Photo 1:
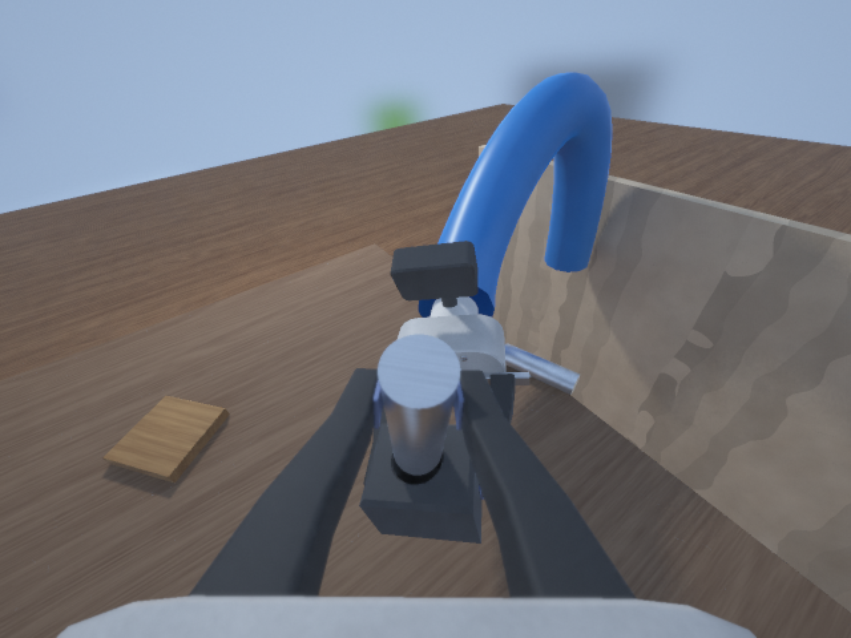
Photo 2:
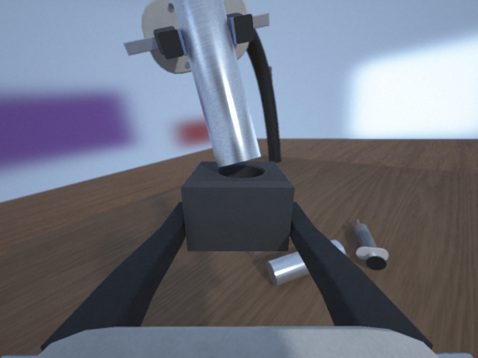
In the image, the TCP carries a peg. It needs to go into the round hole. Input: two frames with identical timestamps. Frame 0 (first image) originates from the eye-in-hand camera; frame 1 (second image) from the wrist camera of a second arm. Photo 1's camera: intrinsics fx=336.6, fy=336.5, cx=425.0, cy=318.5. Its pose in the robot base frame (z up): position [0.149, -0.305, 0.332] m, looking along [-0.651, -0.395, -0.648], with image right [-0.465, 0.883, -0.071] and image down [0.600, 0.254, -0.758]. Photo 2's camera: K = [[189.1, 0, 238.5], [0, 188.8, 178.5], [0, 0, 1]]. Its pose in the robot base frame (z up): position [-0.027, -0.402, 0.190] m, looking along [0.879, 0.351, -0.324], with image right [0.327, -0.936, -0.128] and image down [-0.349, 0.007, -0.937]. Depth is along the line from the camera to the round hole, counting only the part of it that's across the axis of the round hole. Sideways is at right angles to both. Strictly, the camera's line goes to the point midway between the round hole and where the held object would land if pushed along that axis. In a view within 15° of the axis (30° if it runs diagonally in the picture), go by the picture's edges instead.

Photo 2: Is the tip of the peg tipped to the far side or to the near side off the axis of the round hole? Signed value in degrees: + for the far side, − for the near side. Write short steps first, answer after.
If it were straight, the peg would be seen about 76° from end-on
It's seen about 89° from end-on
Its back end leans 89 - 76 = 13° to the far side, so its tip points to the near side
Final answer: -13
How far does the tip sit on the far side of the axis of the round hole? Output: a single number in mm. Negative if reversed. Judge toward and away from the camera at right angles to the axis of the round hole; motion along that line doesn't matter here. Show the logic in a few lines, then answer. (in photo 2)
Photo 2: tip at [239, 161], round hole at [241, 170]
Photo 1: tip at [417, 448], round hole at [417, 457]
Let g be the gap along the axis, d the offset away from photo 2's camera, and s the offset to the right in photo 2
s ≈ -1.2 mm
In photo 2 it looks 5.1 mm out along the axis: 0.96 g + 0.29 d = 5.1
In photo 1 it looks 4.0 mm out along the axis: 0.51 g - 0.73 d + 0.45 s = 4.0
Solving: g = 5.9 mm, d = -2.1 mm
Final answer: -2.1
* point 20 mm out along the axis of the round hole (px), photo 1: [408, 438]
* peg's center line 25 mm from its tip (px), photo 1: [417, 434]
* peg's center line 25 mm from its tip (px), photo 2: [228, 119]
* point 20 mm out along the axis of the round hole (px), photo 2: [241, 137]
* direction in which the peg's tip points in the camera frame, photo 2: [0.25, 0.96, 0.11]
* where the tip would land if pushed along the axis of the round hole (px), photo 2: [239, 171]
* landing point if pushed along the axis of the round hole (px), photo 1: [419, 454]
